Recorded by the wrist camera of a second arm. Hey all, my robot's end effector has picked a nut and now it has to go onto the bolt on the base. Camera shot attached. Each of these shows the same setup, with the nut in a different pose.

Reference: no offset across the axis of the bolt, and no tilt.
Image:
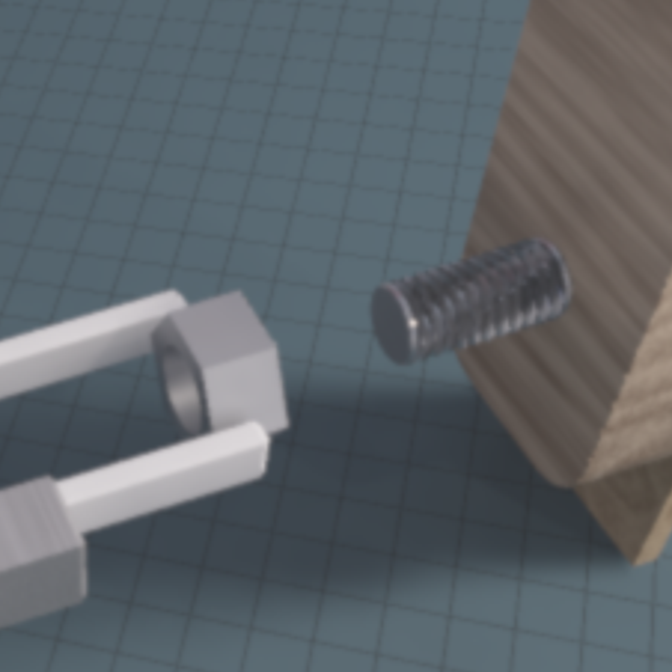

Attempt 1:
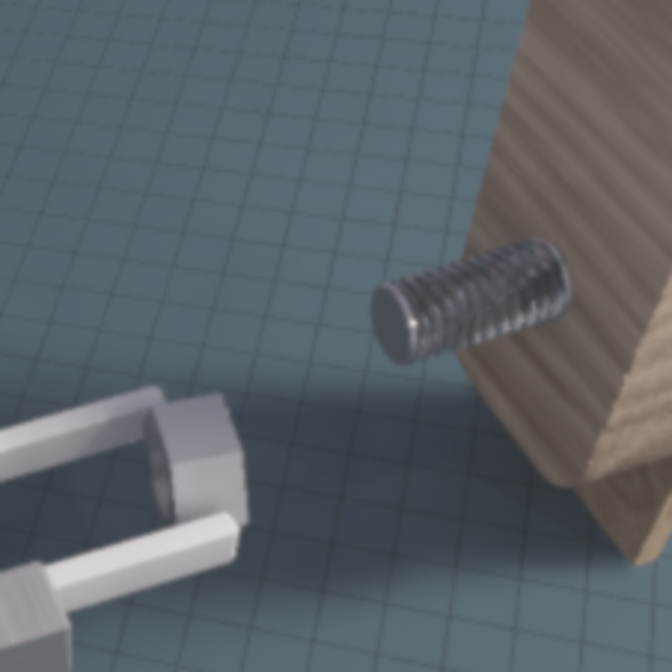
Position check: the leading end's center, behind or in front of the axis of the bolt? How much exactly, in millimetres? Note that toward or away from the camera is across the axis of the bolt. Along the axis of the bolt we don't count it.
Behind, 23.2 mm
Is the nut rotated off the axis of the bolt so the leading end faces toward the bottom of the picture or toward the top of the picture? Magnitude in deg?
Down, 7 degrees
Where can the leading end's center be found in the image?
(227, 463)
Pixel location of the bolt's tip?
(390, 325)
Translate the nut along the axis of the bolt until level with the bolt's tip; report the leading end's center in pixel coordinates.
(365, 421)

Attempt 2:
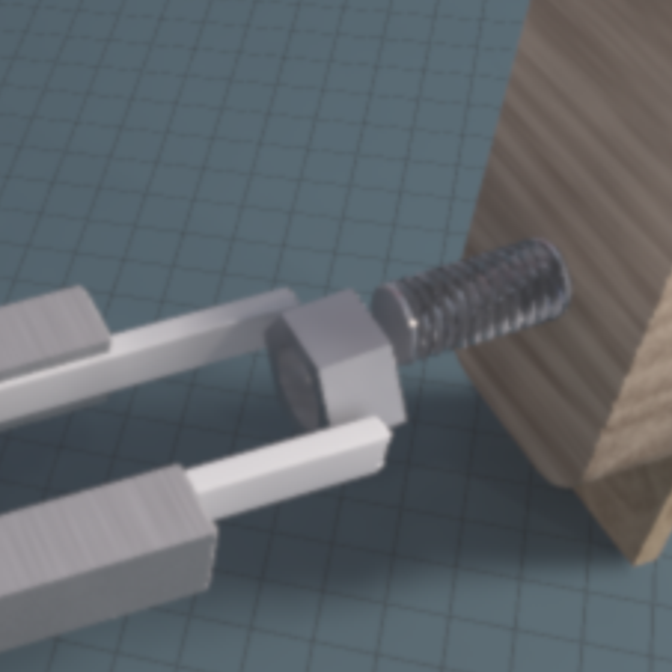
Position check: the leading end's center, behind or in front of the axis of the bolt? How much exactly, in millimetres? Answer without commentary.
Behind, 2.3 mm
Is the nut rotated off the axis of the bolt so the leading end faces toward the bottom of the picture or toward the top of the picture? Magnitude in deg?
Up, 3 degrees
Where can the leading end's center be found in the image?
(367, 362)
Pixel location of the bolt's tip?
(390, 325)
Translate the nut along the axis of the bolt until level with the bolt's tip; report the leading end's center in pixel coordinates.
(393, 354)

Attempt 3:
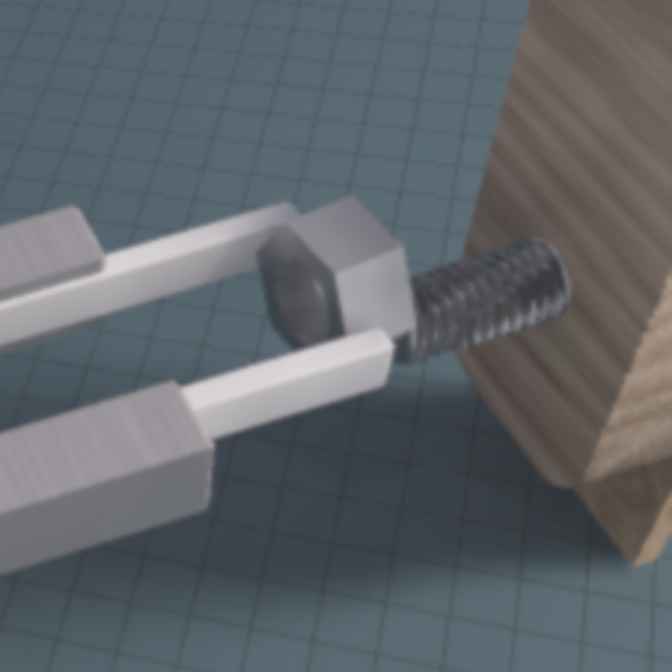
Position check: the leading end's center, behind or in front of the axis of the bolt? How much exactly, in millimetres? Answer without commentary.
In front, 4.3 mm
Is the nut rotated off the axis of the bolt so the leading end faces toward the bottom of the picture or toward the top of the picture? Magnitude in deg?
Up, 5 degrees
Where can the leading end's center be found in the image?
(367, 274)
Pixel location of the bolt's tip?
(390, 325)
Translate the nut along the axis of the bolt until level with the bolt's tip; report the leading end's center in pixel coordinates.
(385, 268)
